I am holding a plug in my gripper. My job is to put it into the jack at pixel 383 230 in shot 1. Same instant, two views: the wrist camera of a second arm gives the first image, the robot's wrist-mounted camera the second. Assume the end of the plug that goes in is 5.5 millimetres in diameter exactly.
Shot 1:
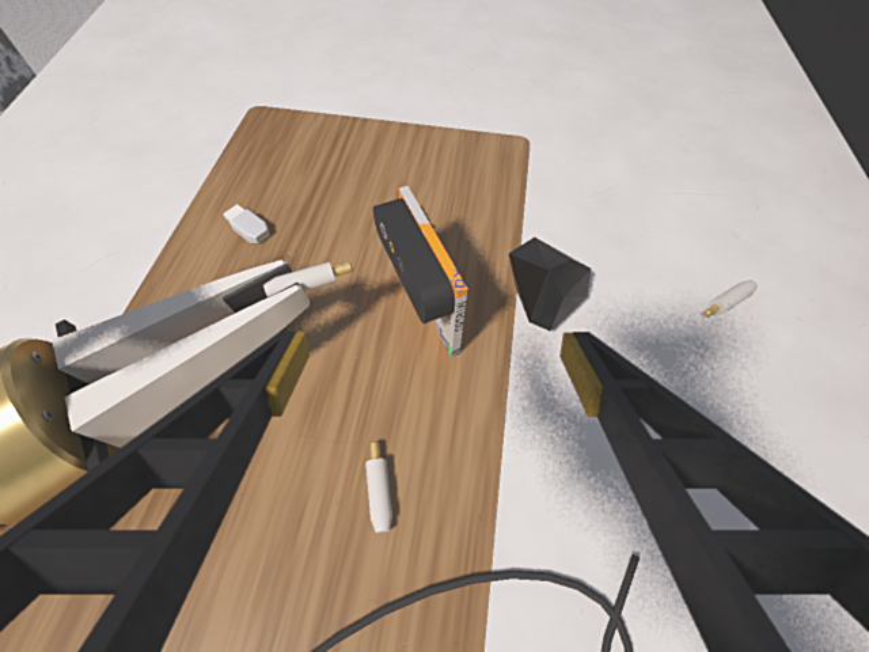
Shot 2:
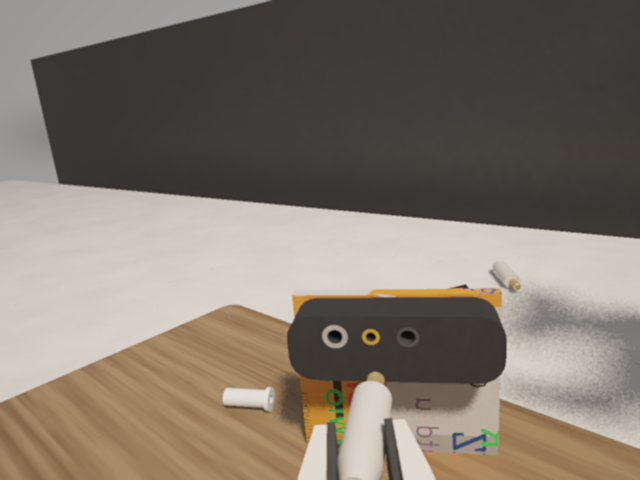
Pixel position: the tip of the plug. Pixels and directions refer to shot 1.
(351, 266)

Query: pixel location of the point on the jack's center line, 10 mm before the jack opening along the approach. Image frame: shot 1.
(367, 235)

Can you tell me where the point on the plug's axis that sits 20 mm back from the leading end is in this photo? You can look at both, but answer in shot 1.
(316, 276)

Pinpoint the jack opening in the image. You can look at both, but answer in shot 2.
(334, 336)

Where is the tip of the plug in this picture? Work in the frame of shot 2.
(376, 378)

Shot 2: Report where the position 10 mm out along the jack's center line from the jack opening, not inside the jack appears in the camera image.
(330, 350)

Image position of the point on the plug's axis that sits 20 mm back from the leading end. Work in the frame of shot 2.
(369, 416)

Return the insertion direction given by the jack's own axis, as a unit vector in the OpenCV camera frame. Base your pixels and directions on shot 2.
[0.17, -0.29, 0.94]

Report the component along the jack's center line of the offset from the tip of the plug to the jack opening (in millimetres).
25.4

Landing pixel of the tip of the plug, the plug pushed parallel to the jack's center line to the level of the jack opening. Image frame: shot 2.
(380, 340)

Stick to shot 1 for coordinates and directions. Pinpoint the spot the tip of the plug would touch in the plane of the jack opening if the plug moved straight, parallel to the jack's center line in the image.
(394, 252)

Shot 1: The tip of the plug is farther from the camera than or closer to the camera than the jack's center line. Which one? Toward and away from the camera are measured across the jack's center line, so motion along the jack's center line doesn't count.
Closer
